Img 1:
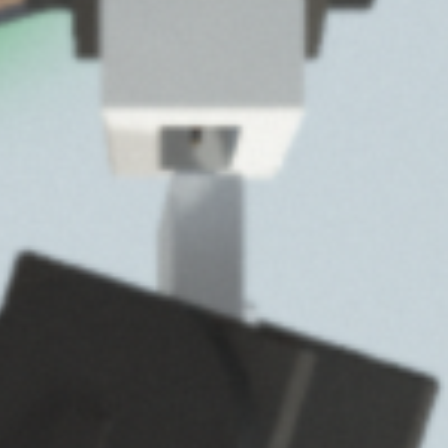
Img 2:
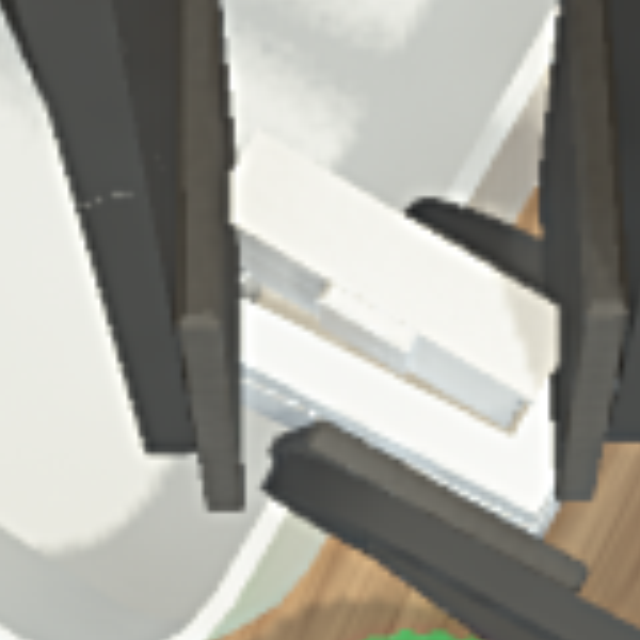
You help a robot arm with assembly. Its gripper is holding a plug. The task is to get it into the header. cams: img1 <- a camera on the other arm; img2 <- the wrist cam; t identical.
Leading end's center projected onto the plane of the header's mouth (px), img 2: (394, 330)
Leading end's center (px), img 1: (197, 201)
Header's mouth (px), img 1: (197, 150)
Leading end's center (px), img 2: (391, 318)

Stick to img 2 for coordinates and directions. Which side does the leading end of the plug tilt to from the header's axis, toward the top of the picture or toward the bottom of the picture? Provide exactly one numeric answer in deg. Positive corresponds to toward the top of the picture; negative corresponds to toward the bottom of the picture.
2
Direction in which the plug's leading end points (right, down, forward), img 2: [0.01, -0.06, 1.00]
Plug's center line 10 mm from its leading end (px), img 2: (394, 286)
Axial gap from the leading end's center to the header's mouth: 3.4 mm
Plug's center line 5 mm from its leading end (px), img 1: (197, 275)
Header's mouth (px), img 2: (393, 330)
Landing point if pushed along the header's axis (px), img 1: (197, 149)

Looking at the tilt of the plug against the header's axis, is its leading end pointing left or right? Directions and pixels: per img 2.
Left

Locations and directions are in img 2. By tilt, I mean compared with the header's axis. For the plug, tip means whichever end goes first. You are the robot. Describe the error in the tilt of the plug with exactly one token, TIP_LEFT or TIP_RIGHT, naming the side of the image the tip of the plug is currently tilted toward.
TIP_LEFT

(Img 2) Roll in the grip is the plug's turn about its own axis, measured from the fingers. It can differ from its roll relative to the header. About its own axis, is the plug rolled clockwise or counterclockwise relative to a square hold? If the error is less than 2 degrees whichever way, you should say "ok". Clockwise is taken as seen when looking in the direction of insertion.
Clockwise
